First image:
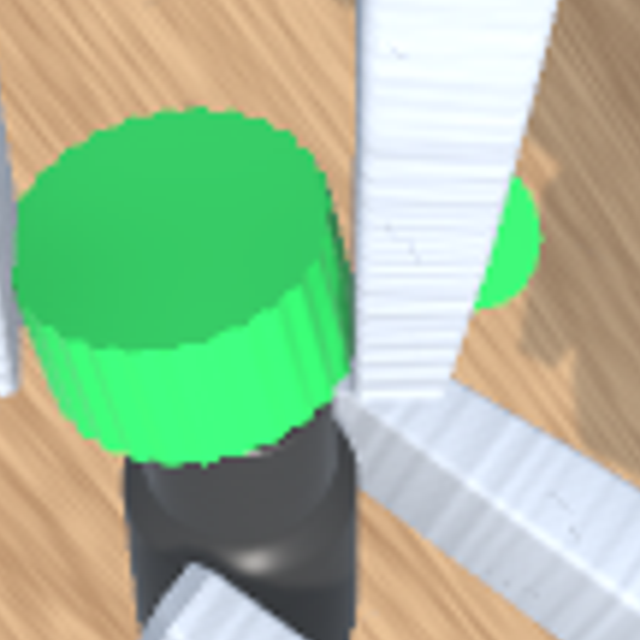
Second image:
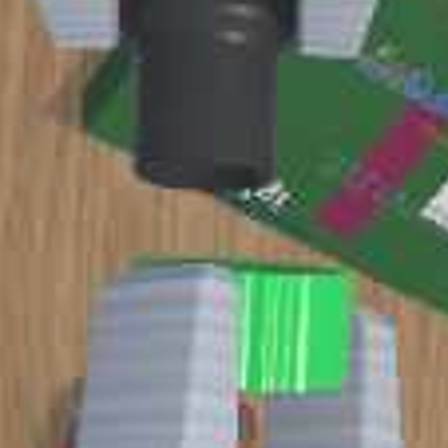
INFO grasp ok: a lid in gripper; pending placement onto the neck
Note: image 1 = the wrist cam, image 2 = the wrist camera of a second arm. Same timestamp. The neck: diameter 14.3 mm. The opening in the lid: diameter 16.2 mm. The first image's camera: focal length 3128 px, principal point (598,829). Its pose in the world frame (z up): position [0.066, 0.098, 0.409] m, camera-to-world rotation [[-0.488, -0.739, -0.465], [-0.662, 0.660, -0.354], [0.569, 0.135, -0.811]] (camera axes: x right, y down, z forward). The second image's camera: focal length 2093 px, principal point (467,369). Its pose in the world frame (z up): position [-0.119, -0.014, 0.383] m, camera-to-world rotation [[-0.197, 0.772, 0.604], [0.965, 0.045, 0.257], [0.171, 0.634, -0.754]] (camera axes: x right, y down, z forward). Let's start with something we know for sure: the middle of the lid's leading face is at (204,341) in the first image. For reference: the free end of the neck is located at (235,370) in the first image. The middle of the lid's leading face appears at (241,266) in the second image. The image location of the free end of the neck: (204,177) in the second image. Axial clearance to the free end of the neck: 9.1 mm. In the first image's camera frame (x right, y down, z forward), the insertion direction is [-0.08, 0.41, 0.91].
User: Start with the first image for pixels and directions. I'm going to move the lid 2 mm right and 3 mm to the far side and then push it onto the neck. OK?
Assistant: Not yet. Tilt the lid's rear end 10.1° right and 10.2° to the near side, pivoting on its leading end. Then make that move, and push it straight on.
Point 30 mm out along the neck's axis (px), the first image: (223,114)
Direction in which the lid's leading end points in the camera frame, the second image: [0.07, -0.99, -0.11]
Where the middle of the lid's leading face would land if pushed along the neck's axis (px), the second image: (244,177)
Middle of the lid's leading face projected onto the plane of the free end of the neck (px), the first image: (208,411)
